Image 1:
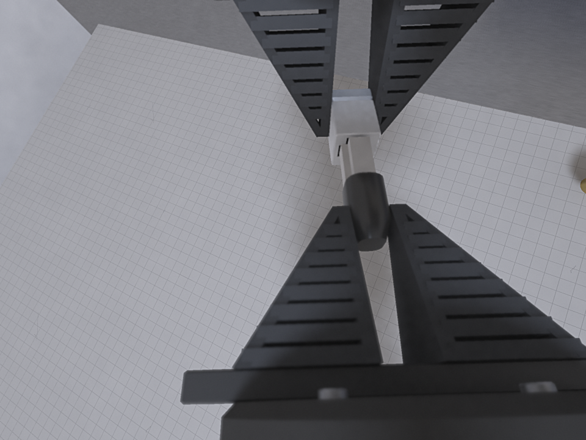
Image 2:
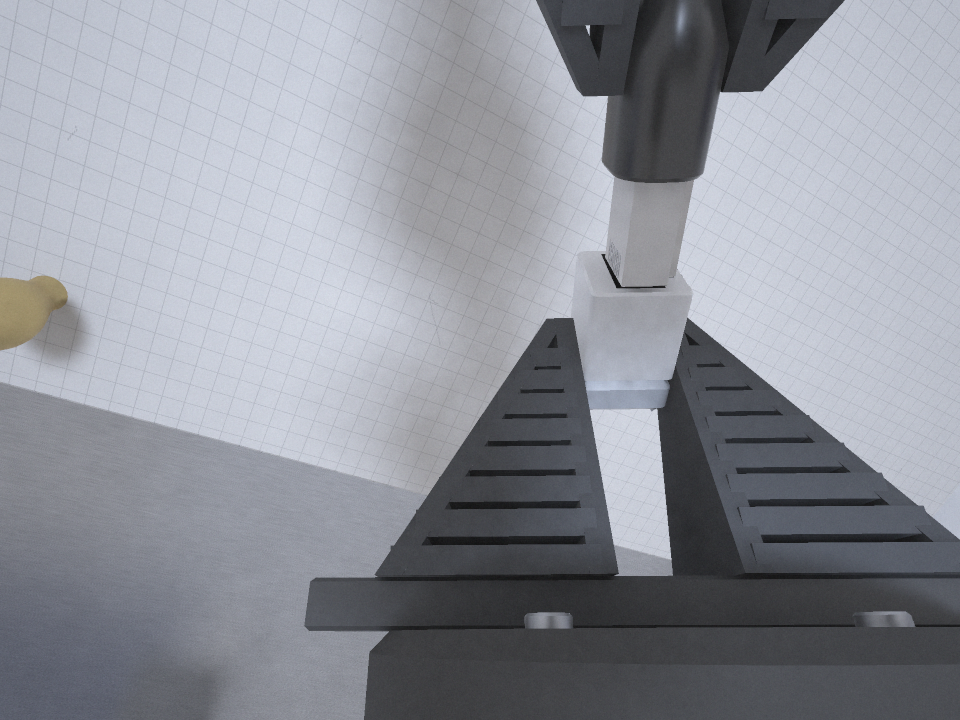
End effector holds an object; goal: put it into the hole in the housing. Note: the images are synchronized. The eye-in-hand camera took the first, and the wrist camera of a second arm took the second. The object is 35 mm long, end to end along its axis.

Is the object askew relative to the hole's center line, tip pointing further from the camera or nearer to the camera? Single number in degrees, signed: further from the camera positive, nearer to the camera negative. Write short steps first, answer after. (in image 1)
If it were straight, the object would be seen about 48° from end-on
It's seen about 52° from end-on
Its tail end leans 52 - 48 = 4° further from the camera, so its tip points nearer to the camera
Answer: -4
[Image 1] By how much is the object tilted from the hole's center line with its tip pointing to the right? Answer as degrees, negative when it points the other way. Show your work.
Tip at (356, 148)
30 mm back along its center line: (368, 228)
If it were straight, that would be at (369, 224)
The difference has a component of 2.0 px to the left
At about 3.48 px/mm, that's 2.0 / 3.48 = 0.6 mm
Its tail end leans asin(0.6 / 30) = 1° that way, so its tip points to the right
Answer: 1
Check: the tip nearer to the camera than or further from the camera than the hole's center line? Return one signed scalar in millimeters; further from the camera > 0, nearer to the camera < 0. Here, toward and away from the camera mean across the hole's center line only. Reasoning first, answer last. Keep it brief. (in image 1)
Image 1: tip at (356, 148), hole at (354, 150)
Image 2: tip at (634, 271), hole at (631, 269)
Let g be the gap along the axis, d the offset away from image 1's camera, and s the offset to the right in image 1
s ≈ 0.6 mm
In image 1 it looks -0.7 mm out along the axis: 0.75 g + 0.66 d = -0.7
In image 2 it looks 0.4 mm across the axis (right is positive): -0.54 d - 0.84 s = 0.4
Solving: g = 0.5 mm, d = -1.7 mm
Answer: -1.7
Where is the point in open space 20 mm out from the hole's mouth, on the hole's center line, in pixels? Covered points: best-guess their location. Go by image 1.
(363, 198)
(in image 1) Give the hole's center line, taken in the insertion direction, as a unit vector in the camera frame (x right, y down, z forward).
[-0.03, -0.87, 0.50]
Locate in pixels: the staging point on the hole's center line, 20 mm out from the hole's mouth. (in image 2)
(654, 134)
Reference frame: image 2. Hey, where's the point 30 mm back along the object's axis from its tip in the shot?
(668, 42)
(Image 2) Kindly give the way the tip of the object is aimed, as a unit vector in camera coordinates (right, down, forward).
[0.03, 0.85, 0.53]
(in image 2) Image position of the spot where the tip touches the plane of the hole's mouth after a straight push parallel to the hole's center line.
(633, 274)
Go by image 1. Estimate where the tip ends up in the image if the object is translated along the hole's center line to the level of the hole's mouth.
(356, 146)
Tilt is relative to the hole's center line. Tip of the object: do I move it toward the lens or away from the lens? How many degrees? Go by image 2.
Away from the lens, 4°
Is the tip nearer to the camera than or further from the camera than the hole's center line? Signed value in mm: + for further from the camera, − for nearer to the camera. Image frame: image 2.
-1.7
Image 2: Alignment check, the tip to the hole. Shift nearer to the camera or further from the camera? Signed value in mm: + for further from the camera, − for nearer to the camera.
1.7
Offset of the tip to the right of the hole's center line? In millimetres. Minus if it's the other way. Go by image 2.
0.4
